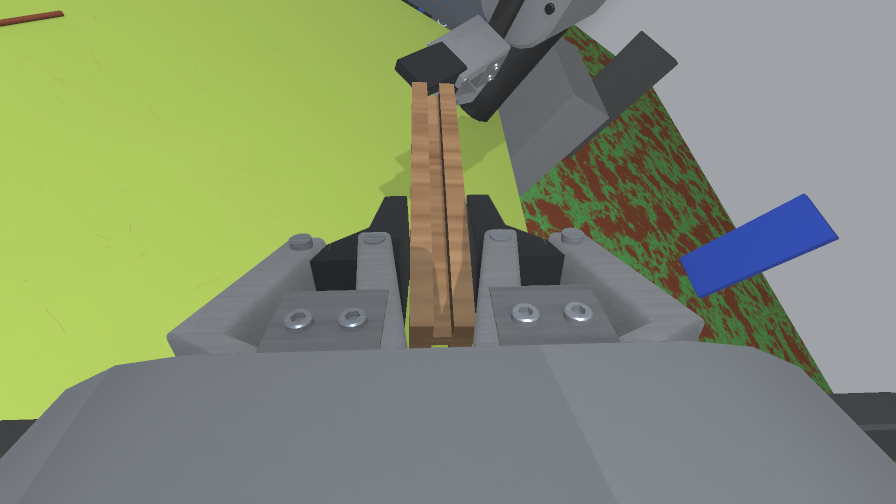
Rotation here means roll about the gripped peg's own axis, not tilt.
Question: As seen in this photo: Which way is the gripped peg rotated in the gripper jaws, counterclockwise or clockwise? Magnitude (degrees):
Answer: clockwise, 4 deg
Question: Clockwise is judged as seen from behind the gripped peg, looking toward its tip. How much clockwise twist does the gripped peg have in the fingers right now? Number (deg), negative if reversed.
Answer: 4
